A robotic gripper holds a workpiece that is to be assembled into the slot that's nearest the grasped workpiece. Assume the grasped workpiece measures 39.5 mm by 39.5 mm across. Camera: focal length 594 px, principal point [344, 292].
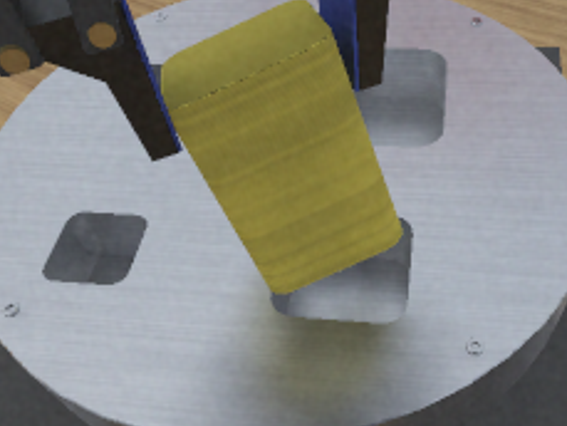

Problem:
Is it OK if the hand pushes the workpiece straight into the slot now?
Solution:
Not yet. Swing the workpiece's tail end 14.7 degrees right and 14.8 degrees closer to the camera, pivoting on its leading end. Roll it 24.2 degrees clockwise, as seen from its tail end. Move the workpiece 4.6 mm right and 1.6 mm farther from the camera. Then guide it straight in.
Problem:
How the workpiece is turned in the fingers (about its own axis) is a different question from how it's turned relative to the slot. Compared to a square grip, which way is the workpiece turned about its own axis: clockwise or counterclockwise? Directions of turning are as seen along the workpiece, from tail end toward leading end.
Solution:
Clockwise
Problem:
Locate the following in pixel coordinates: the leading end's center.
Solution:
[324, 231]
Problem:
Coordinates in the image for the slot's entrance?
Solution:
[343, 263]
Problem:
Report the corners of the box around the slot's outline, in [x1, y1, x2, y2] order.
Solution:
[265, 209, 414, 325]
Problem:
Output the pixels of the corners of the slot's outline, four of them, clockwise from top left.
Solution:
[290, 209], [414, 216], [405, 325], [265, 314]
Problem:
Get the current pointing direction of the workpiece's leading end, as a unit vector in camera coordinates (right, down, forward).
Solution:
[0.33, 0.69, 0.64]
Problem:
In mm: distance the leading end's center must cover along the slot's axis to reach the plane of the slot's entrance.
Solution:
18.0 mm
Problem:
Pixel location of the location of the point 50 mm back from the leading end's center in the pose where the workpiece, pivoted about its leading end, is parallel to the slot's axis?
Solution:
[304, 84]
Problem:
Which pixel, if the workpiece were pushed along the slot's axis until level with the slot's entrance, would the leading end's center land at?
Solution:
[329, 268]
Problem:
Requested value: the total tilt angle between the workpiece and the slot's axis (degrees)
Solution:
20.7 degrees
